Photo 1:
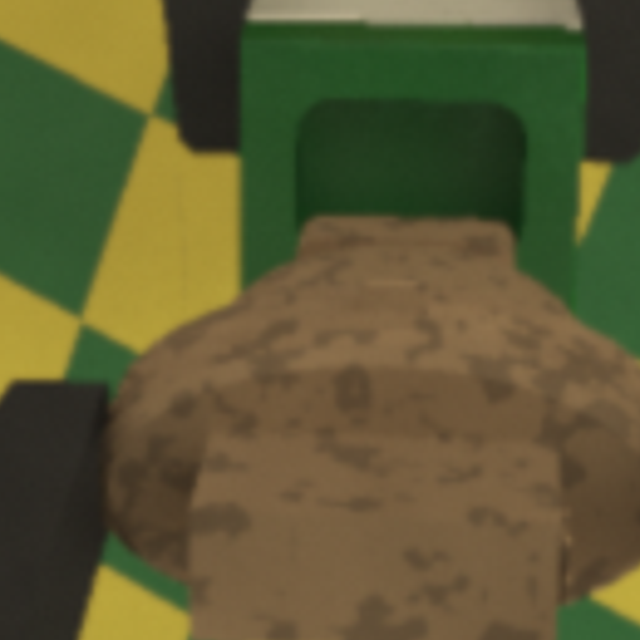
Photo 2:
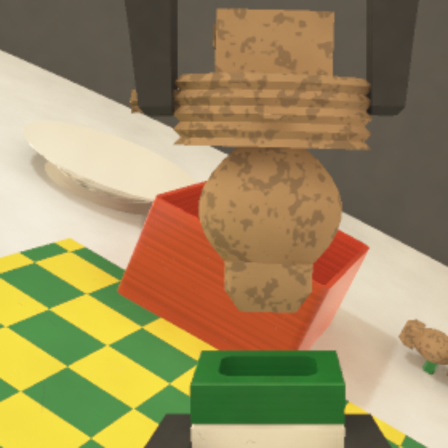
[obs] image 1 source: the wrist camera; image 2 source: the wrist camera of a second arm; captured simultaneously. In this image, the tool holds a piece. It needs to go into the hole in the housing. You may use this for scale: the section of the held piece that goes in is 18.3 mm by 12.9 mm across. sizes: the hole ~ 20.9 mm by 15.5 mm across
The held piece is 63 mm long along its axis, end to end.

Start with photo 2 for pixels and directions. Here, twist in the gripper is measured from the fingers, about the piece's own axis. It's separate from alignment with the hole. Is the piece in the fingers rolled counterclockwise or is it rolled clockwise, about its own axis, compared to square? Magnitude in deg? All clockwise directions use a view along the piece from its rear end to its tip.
0 degrees

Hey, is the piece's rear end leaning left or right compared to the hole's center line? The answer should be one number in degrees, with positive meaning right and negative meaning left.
+1

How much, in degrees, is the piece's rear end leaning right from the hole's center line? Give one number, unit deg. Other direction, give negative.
+1

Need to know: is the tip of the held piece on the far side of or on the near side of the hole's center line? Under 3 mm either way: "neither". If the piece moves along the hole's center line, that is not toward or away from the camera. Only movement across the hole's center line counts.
far side

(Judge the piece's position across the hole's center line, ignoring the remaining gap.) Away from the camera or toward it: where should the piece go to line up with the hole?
Toward it

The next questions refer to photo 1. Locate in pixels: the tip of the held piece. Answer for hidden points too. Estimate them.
(408, 272)

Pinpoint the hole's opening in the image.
(410, 181)

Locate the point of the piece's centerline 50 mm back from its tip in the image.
(382, 502)

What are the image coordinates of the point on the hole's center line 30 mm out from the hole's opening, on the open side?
(406, 287)

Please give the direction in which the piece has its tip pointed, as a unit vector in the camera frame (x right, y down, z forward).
[0.04, -0.32, 0.95]

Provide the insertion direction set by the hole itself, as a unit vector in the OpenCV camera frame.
[0.01, -0.32, 0.95]

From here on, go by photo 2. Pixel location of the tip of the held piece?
(267, 307)

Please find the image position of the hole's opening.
(268, 365)

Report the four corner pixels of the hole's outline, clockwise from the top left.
(221, 355), (315, 355), (318, 376), (217, 376)

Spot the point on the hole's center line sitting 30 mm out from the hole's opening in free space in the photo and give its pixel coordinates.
(267, 225)

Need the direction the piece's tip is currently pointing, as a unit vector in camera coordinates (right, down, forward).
[-0.03, 0.96, 0.28]

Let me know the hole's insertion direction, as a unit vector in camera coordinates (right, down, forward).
[0.00, 0.96, 0.28]

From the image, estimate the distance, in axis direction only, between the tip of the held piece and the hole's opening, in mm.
11.6 mm

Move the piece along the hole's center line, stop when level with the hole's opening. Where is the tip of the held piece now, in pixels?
(267, 359)

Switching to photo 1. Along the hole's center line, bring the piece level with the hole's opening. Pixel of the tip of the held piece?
(410, 232)
